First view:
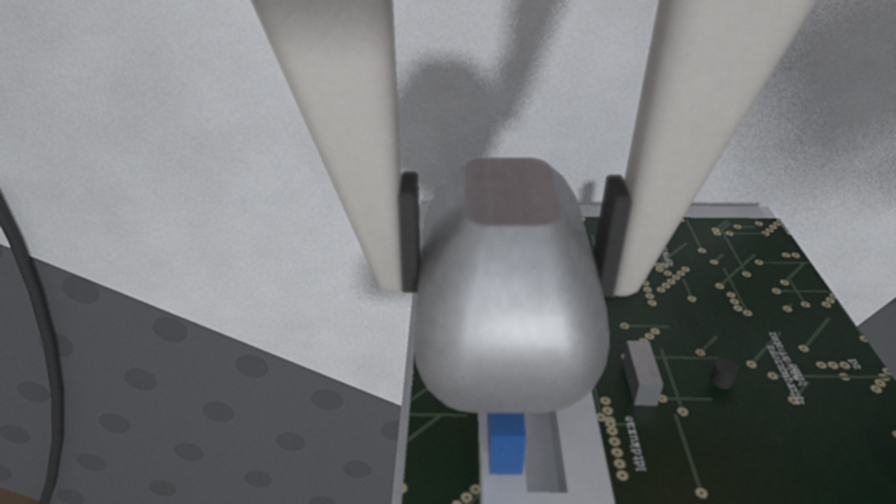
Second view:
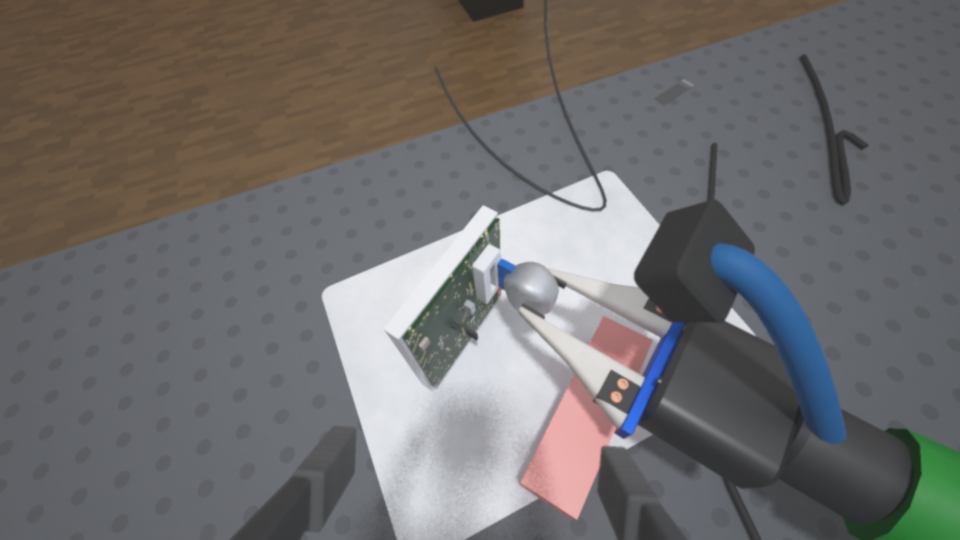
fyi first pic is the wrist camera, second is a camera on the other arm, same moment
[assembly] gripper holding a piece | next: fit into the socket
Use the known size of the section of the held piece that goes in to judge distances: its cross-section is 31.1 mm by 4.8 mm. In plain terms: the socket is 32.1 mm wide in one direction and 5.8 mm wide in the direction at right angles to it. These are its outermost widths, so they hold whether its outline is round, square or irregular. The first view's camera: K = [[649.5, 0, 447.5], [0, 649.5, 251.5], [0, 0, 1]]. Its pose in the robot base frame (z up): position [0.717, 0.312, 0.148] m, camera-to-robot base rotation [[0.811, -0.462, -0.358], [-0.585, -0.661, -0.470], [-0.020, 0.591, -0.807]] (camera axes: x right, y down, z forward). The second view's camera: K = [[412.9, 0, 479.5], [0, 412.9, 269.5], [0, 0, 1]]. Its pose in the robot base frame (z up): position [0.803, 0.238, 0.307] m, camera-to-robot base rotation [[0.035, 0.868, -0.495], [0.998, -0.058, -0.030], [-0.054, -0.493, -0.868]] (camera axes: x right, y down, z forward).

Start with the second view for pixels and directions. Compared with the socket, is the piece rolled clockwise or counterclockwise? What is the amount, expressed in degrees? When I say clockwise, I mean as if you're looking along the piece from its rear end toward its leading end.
0°
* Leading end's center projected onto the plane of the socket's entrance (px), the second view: (498,272)
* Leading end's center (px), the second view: (499,273)
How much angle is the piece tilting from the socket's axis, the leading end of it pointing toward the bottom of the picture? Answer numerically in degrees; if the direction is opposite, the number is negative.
+1
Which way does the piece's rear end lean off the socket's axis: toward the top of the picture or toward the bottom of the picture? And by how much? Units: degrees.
1° up
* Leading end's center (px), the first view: (500,394)
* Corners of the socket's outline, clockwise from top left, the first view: (513,334), (545,335), (568,493), (527,492)
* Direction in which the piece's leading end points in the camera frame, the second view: [-0.84, -0.44, 0.31]
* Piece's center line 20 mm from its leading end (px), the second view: (527,287)
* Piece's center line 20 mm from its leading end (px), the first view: (504,301)
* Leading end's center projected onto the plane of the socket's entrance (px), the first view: (500,399)
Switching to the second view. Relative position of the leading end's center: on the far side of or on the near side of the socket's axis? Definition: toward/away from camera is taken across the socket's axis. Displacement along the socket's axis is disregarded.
Far side
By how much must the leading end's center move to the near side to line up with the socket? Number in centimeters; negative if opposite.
+0.3
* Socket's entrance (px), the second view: (493,278)
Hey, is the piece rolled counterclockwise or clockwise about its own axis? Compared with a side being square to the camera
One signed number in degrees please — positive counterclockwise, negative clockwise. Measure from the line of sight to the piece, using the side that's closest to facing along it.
-25
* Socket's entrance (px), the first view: (537,404)
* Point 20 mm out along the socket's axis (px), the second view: (520,293)
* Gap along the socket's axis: 0.1 cm
